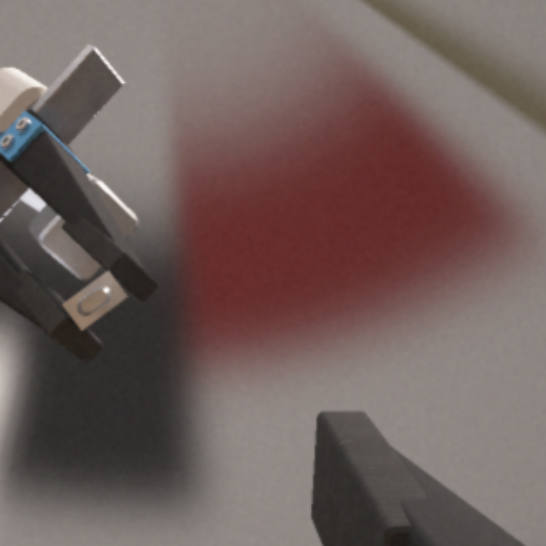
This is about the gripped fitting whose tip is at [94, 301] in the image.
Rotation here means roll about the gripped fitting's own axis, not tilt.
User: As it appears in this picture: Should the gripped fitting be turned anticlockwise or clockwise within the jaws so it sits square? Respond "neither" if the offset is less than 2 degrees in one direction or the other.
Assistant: Anticlockwise
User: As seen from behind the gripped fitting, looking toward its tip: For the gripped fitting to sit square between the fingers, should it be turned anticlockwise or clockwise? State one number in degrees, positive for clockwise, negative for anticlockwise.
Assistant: 11
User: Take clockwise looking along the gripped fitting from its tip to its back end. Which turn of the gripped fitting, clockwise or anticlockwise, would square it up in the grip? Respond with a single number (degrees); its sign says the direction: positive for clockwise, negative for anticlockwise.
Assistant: -11
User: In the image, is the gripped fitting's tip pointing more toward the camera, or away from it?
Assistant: Toward
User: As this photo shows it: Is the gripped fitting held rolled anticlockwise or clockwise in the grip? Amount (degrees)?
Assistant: 11 degrees clockwise
